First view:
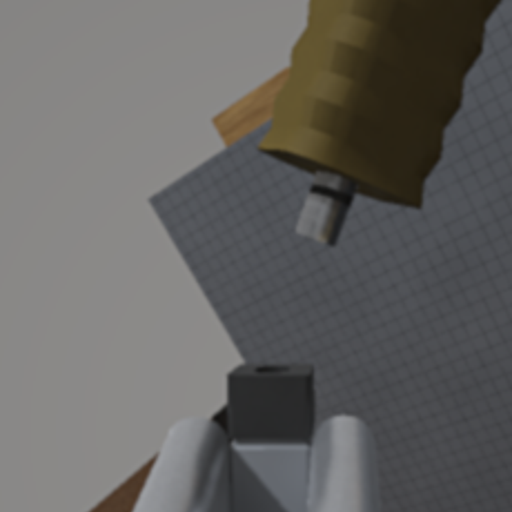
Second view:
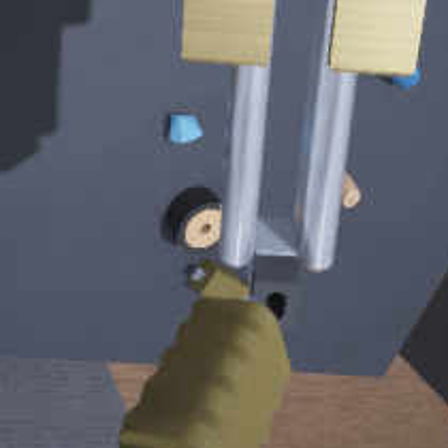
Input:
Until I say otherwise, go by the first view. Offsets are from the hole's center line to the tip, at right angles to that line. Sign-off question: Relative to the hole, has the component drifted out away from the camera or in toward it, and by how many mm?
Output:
In toward the camera, 18.2 mm

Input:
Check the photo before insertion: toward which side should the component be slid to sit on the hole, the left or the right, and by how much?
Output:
The left, 5.7 mm

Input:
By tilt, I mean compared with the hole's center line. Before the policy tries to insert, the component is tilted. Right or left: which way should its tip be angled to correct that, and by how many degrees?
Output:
Right, 21 degrees

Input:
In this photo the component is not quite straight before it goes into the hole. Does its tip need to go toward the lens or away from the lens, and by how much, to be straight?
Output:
Toward the lens, 3°

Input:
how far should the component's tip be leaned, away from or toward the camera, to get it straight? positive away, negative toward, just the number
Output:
-3°
